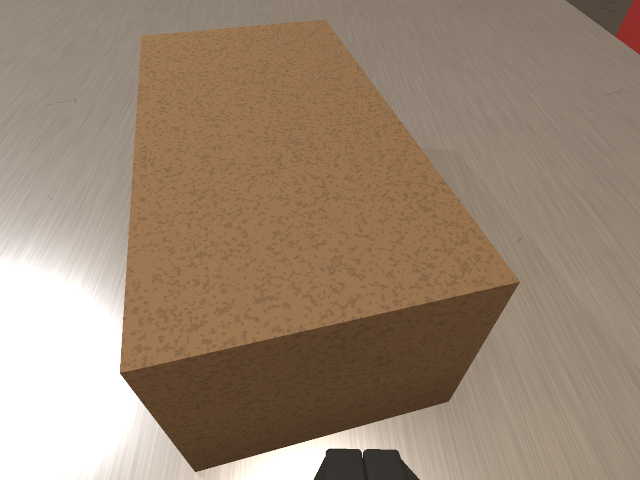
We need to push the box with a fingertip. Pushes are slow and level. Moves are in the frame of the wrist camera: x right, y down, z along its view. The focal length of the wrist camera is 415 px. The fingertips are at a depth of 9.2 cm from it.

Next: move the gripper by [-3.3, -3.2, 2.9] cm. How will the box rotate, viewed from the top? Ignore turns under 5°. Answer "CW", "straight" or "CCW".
CW

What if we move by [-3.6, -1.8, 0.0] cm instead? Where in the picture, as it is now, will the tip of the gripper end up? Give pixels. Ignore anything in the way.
[199, 383]

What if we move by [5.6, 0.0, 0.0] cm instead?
[615, 463]
